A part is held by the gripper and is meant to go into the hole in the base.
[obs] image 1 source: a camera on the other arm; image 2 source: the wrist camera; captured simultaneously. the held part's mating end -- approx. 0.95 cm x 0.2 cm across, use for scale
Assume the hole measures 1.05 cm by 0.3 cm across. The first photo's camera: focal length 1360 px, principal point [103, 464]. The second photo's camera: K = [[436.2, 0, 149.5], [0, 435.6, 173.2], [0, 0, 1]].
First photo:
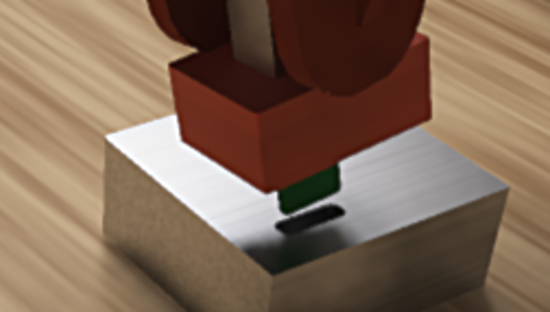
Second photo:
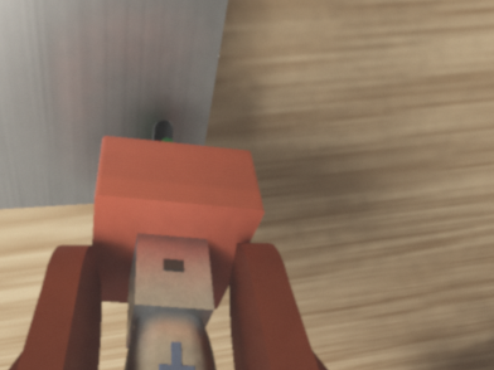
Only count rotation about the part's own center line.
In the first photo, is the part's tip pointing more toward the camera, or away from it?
away
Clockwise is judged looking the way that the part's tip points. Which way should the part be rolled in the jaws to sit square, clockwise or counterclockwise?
counterclockwise
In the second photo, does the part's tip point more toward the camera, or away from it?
away
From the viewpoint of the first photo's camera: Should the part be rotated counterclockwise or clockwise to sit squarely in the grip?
counterclockwise
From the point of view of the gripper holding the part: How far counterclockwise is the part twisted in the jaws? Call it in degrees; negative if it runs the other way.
-9
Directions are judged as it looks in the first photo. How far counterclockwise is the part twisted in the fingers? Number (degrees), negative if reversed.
-9
